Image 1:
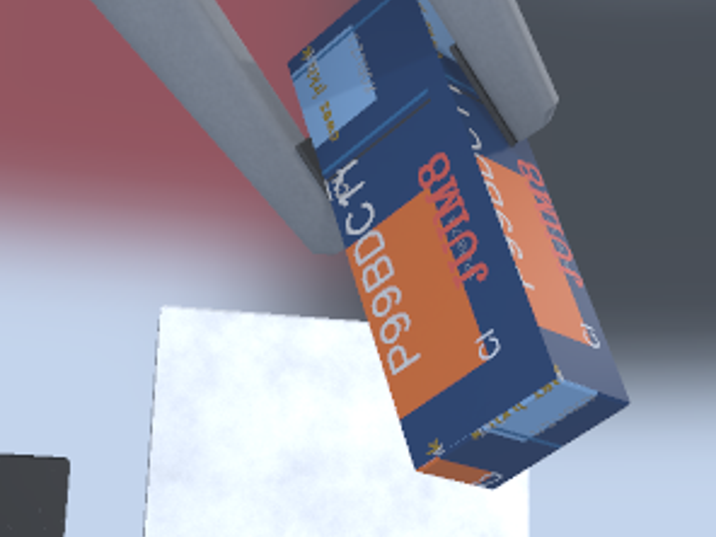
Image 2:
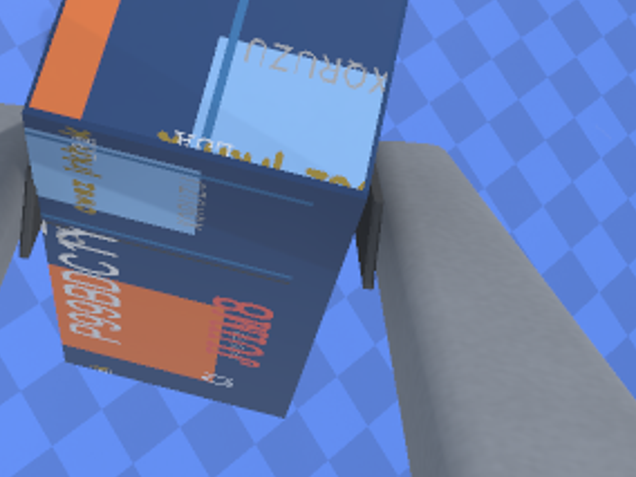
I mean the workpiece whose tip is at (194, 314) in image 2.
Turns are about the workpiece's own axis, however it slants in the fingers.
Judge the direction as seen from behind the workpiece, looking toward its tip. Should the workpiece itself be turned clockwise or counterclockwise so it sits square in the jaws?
Counterclockwise
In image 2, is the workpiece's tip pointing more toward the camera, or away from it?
Away
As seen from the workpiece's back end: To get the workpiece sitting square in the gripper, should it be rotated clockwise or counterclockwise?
Counterclockwise
